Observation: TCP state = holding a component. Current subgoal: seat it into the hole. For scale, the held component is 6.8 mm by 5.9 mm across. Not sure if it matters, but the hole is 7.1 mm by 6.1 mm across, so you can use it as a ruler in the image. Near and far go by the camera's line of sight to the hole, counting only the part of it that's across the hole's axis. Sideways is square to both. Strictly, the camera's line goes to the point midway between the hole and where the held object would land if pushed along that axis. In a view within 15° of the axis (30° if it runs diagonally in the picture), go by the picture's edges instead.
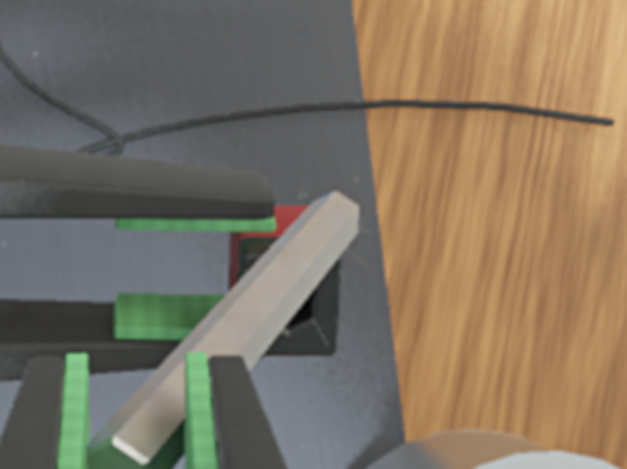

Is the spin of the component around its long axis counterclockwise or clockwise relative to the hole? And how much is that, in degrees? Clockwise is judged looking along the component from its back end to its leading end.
Counterclockwise, 1°
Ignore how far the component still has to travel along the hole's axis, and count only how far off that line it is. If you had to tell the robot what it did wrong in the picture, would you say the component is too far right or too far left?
I'd say it's too far right.
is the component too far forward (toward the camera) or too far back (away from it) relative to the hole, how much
too far forward, 13 mm
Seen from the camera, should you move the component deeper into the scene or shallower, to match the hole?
Deeper
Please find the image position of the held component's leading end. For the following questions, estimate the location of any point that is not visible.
[335, 216]
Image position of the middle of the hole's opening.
[290, 306]
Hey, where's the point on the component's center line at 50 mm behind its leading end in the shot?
[222, 349]
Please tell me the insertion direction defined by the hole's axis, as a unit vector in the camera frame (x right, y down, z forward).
[0.00, -0.37, 0.93]
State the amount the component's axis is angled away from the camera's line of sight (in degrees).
20°
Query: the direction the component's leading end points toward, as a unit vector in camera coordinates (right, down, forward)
[0.33, -0.36, 0.87]
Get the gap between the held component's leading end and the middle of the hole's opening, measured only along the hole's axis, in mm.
12 mm
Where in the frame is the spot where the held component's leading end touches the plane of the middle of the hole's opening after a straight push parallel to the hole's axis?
[324, 193]
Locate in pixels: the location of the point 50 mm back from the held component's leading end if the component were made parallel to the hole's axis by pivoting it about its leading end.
[400, 350]
